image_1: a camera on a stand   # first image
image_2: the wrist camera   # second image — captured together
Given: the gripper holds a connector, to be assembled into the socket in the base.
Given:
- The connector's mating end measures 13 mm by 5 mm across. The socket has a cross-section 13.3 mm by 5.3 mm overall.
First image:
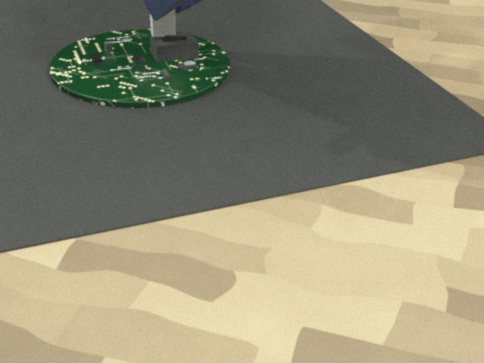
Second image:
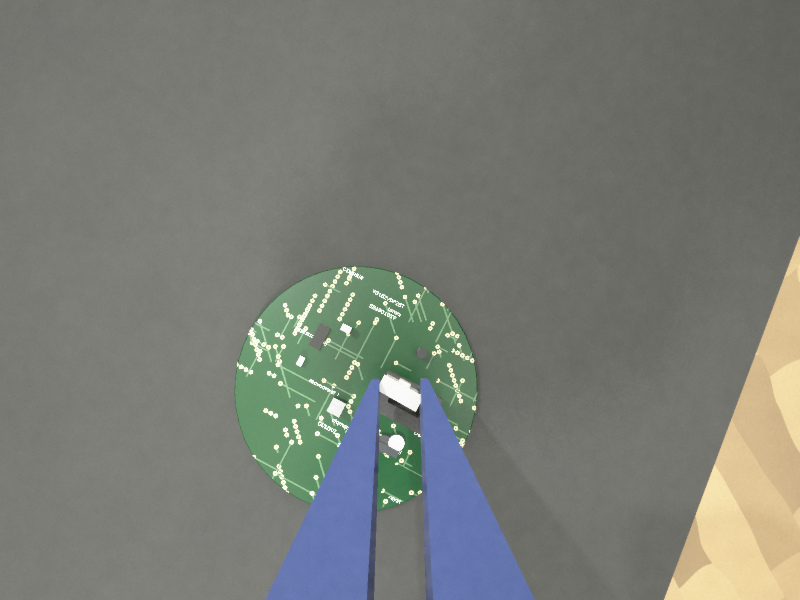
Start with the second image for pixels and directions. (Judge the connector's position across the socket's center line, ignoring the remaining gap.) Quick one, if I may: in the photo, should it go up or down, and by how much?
Down, 5.8 mm

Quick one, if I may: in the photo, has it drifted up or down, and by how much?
Up, 5.8 mm

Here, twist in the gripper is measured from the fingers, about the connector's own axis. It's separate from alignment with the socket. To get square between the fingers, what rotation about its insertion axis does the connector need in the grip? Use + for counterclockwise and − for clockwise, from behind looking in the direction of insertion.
28.9°

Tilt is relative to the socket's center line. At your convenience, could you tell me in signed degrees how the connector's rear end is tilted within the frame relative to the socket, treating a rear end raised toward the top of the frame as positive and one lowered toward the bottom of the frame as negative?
+2.0°

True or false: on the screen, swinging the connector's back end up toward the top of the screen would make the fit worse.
True
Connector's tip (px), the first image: (163, 34)
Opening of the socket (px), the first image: (174, 39)
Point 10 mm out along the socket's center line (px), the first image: (173, 21)
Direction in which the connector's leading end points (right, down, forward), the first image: [0.00, 0.87, 0.50]
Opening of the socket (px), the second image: (406, 403)
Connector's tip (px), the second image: (399, 388)
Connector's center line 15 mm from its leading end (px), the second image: (399, 391)
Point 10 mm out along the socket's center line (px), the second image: (406, 407)
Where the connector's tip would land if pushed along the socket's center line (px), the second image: (399, 387)
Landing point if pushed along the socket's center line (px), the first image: (163, 37)

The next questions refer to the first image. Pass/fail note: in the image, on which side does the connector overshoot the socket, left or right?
Left

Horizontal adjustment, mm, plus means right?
5.6 mm
